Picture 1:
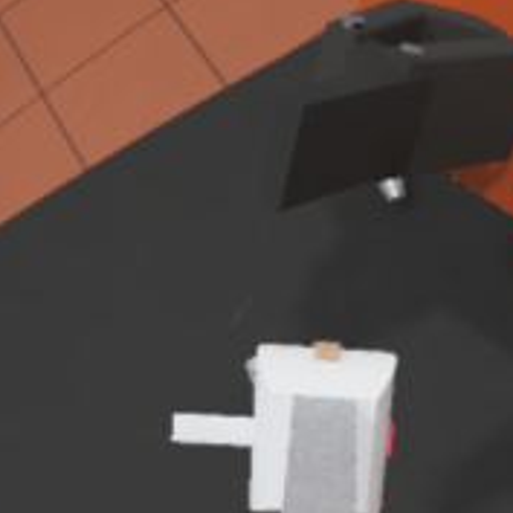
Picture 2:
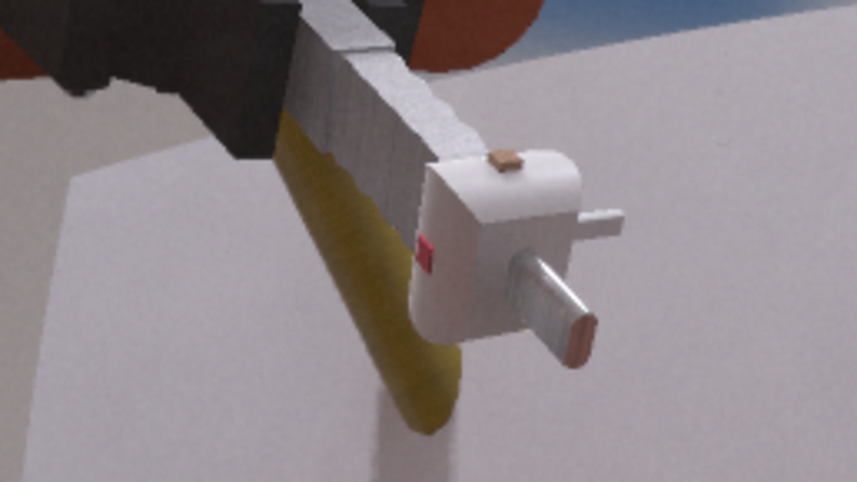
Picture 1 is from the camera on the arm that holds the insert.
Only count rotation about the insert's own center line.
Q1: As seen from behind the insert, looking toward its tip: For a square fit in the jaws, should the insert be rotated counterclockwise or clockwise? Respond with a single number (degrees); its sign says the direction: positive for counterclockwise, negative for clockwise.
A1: 6
